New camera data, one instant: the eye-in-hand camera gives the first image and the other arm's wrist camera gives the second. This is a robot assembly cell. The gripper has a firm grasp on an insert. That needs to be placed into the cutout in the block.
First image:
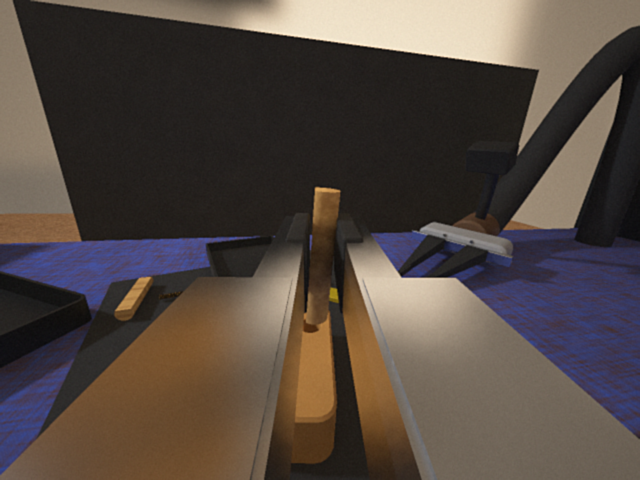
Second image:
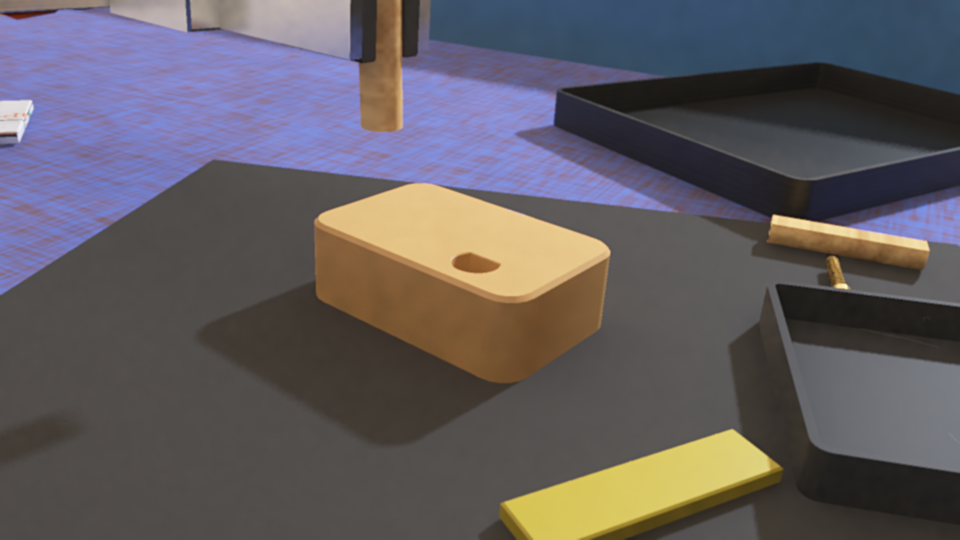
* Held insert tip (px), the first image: (314, 315)
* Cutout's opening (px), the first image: (310, 325)
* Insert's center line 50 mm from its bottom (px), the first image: (322, 211)
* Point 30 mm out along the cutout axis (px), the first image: (311, 284)
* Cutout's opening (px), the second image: (475, 262)
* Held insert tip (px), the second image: (381, 125)
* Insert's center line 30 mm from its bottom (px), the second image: (379, 25)
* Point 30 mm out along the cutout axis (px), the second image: (481, 166)
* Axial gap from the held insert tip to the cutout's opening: 34.0 mm
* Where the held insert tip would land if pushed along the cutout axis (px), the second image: (381, 229)
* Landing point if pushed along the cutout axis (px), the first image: (312, 371)

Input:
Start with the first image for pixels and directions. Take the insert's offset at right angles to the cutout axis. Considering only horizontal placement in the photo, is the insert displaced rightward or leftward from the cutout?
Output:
It's displaced rightward.

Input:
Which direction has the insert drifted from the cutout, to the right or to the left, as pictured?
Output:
It has drifted to the right.

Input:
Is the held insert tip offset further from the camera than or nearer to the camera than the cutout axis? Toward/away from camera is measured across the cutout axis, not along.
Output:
Nearer

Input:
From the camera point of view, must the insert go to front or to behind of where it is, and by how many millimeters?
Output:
To behind, 37.4 mm

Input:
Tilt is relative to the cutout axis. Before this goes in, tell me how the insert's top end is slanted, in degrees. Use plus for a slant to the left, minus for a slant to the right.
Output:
-2°

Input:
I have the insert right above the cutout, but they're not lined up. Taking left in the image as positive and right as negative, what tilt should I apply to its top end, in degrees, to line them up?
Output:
2°

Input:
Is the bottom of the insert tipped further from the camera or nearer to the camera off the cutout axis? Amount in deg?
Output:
0°

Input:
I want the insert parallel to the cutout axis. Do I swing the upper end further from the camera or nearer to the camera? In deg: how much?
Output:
0°

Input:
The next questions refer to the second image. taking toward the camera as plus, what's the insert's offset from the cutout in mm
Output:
-23.1 mm

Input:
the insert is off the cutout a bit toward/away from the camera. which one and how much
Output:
away, 23.1 mm
